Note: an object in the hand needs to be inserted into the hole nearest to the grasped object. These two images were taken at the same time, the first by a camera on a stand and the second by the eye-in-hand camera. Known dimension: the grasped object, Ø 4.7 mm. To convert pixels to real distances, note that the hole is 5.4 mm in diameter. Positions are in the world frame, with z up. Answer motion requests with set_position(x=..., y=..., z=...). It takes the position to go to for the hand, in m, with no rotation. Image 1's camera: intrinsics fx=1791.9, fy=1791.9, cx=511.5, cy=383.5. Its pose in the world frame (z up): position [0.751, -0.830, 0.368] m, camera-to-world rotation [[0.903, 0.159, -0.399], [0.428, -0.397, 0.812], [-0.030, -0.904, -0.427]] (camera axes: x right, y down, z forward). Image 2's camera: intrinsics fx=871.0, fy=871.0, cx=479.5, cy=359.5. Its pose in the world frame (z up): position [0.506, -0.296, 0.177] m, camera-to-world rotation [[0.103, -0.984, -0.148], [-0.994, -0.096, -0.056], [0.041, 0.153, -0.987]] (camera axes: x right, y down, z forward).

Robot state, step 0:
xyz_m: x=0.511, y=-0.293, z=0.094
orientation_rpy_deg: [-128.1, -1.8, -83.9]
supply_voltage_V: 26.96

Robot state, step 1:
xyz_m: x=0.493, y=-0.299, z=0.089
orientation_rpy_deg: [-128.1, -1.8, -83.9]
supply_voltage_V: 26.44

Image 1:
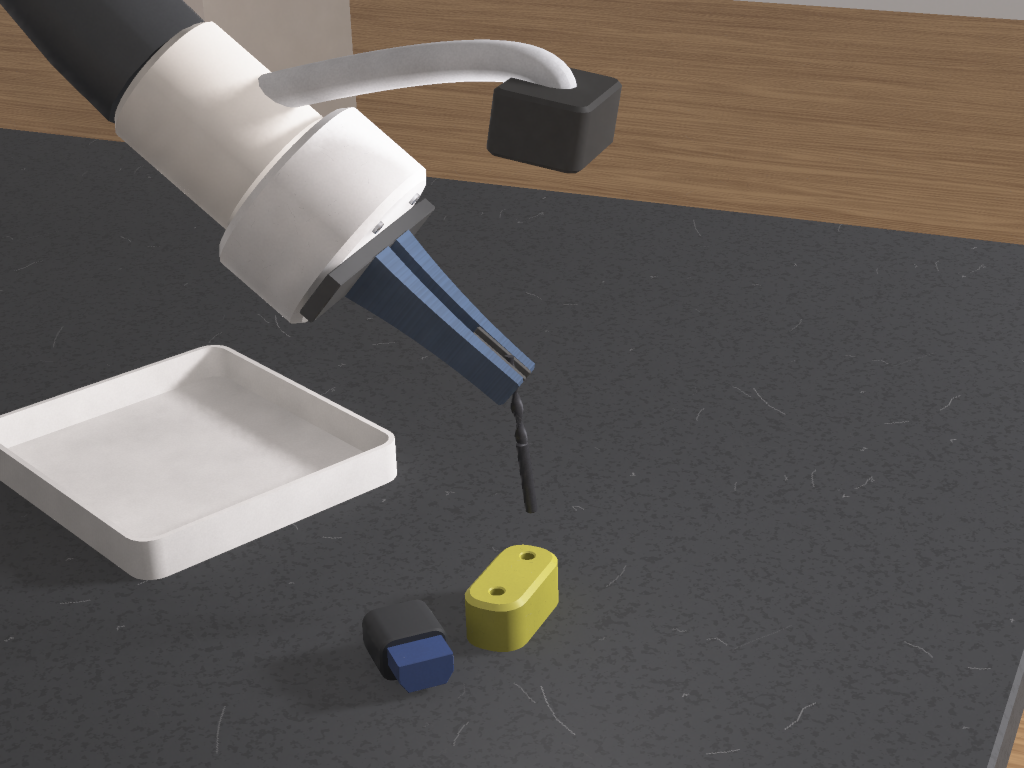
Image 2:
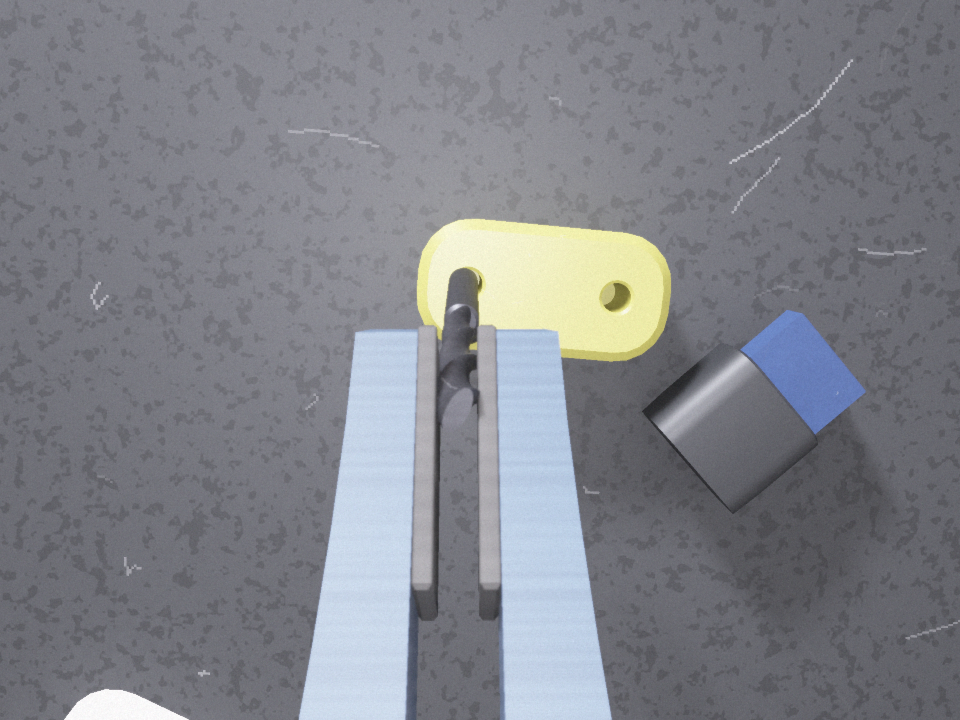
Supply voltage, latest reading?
26.44 V
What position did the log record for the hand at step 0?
x=0.511, y=-0.293, z=0.094
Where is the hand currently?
x=0.493, y=-0.299, z=0.089
